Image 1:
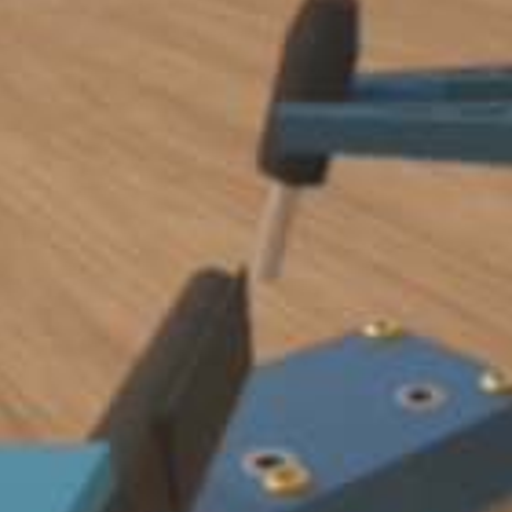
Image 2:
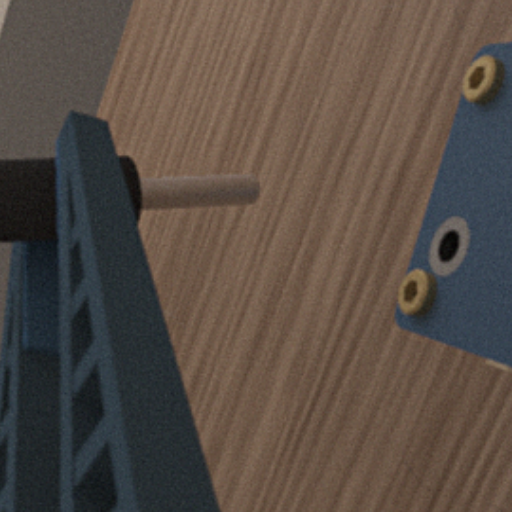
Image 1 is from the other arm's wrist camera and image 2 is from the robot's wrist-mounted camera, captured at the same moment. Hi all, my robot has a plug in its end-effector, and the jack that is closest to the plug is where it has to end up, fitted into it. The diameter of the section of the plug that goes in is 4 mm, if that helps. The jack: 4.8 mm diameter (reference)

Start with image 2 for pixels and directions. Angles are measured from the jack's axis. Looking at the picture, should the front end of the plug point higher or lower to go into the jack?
lower

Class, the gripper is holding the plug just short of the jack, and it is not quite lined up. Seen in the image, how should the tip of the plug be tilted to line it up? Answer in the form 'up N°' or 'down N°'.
down 17°

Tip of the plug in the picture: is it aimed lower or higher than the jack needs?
higher

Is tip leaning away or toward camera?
away

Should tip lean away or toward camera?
toward

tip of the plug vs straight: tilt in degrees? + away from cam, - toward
+6°

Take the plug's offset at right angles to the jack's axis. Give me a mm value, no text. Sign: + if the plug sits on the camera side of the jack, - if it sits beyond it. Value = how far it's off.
0.7

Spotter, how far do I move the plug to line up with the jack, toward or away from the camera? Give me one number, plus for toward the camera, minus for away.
-0.7 mm

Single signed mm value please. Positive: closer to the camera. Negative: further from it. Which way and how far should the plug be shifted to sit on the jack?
-0.7
